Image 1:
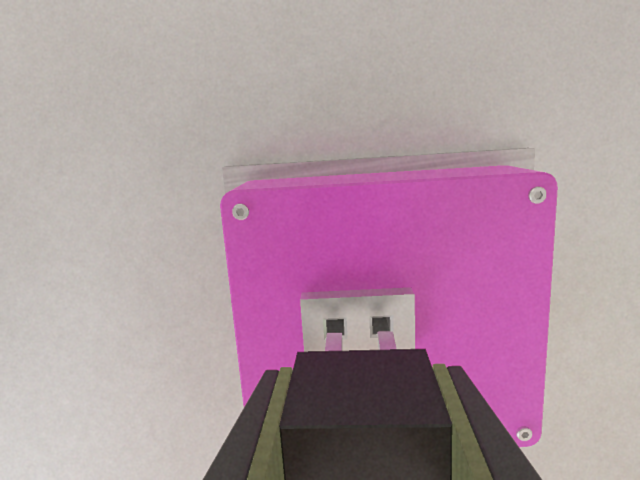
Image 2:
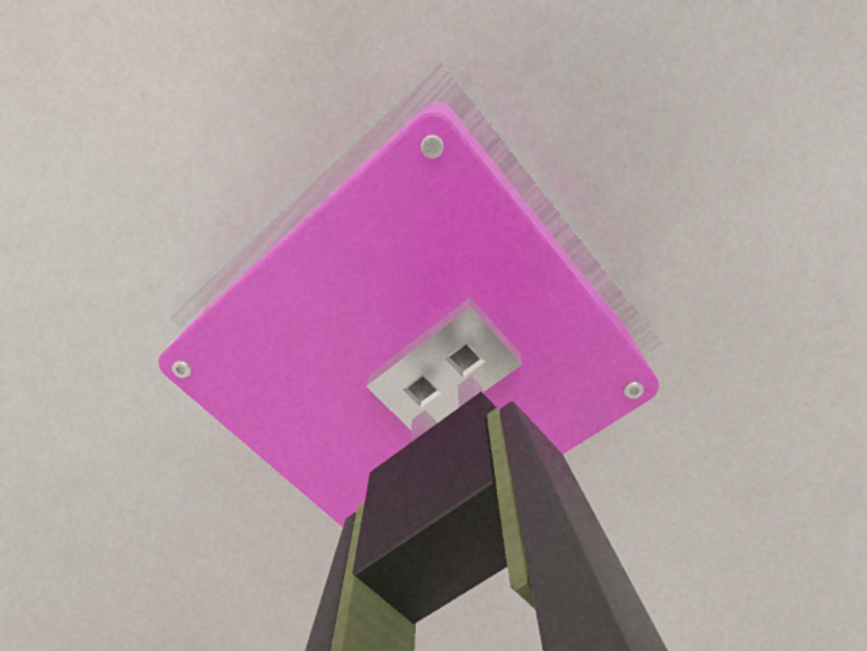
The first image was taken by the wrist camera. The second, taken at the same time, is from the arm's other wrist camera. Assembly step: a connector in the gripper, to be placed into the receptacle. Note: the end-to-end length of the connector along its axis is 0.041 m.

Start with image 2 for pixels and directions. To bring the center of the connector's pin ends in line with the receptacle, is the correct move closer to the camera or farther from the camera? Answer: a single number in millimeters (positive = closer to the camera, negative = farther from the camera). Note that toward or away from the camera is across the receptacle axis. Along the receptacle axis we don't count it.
1.0

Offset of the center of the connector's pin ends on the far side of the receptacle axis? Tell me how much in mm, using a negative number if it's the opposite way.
1.0

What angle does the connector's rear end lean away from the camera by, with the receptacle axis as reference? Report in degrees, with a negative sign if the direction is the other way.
-1

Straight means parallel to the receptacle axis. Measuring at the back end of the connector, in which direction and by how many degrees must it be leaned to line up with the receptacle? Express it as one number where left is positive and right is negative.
+2°

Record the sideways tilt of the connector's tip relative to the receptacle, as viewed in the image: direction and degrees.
Left, 2°
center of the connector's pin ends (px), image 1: (360, 339)
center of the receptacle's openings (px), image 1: (358, 327)
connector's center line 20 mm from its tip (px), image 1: (362, 386)
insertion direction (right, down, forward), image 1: [0.03, -0.24, 0.97]
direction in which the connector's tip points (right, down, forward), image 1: [0.07, -0.24, 0.97]
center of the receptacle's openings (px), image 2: (443, 375)
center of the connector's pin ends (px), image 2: (447, 403)
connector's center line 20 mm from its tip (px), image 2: (448, 465)
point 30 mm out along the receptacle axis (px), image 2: (439, 464)
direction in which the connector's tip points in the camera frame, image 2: [0.01, -0.40, 0.92]
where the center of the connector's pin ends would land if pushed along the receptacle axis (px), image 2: (447, 380)
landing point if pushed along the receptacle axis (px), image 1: (357, 322)

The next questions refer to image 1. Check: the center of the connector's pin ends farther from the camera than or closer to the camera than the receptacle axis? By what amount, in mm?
1.5 mm closer
